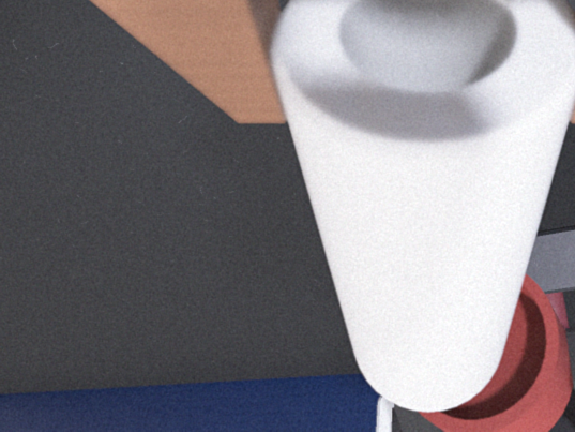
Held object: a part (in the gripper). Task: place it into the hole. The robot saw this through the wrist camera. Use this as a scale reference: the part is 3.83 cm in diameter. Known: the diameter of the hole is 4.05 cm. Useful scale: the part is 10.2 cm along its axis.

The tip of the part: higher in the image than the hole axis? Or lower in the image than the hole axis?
lower

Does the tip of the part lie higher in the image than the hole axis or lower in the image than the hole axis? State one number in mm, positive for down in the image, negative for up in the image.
3

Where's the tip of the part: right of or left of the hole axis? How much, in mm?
left, 6 mm

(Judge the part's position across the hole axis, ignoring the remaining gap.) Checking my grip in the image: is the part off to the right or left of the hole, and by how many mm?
Left, 6 mm

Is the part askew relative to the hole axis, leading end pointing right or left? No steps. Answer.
left

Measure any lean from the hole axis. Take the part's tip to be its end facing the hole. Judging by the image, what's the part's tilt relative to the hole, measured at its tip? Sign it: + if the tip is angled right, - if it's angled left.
-20°

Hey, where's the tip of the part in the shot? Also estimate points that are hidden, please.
(428, 328)

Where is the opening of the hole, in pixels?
(473, 339)

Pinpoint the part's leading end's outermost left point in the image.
(352, 328)

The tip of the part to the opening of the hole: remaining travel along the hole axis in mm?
19 mm

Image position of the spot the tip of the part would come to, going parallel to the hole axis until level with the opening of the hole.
(452, 352)
